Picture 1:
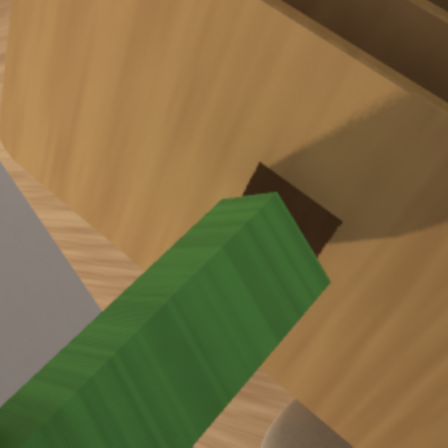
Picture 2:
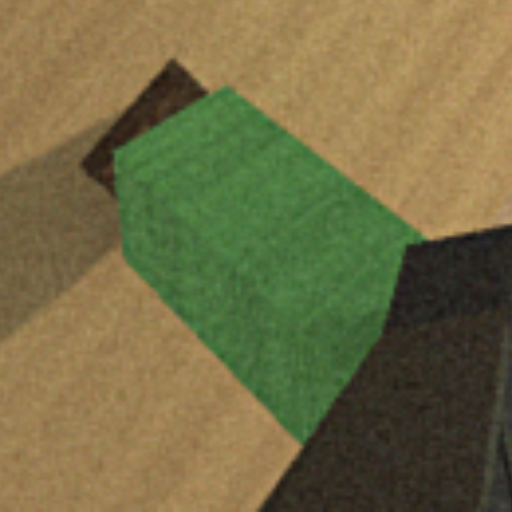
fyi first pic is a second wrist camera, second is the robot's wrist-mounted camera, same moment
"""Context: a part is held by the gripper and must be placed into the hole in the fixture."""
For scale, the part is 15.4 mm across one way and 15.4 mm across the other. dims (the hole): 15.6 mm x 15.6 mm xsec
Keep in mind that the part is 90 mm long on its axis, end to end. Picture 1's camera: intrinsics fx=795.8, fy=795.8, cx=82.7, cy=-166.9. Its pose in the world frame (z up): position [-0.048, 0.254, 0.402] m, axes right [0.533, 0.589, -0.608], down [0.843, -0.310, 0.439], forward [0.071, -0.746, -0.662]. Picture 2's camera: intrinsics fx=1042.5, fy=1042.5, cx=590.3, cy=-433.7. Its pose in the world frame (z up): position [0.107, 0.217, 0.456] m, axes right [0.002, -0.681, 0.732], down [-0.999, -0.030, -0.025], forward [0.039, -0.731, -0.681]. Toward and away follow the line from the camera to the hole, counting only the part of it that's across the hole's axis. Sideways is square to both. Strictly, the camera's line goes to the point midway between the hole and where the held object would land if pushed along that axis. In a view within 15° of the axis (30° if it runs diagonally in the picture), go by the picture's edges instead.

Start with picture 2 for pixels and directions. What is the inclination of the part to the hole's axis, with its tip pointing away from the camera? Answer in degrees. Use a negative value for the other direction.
-11
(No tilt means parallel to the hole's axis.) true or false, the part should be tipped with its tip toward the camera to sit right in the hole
false
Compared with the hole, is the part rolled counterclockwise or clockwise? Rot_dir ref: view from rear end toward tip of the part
clockwise
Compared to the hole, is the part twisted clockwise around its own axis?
yes
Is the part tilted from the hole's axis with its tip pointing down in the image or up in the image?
up
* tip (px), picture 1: (273, 238)
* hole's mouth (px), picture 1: (287, 212)
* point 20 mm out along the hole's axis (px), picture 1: (230, 309)
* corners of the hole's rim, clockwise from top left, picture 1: (259, 161), (343, 221), (314, 263), (237, 204)
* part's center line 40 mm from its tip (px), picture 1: (98, 421)
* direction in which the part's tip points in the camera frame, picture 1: [0.74, -0.33, 0.59]
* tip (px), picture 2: (176, 168)
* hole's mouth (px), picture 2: (163, 142)
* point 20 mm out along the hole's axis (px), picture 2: (238, 201)
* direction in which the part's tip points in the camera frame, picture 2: [-0.78, -0.14, 0.60]
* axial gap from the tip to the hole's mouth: 6.3 mm
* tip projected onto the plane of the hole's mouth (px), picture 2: (154, 151)
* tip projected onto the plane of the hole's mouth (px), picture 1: (290, 209)
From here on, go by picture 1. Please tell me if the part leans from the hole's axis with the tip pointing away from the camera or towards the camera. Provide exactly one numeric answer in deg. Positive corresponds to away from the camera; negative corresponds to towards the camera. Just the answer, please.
2
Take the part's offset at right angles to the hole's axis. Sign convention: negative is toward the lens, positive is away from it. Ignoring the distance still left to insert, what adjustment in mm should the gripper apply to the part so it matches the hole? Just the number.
1.4
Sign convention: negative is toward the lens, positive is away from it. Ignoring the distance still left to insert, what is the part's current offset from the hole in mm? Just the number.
-1.4
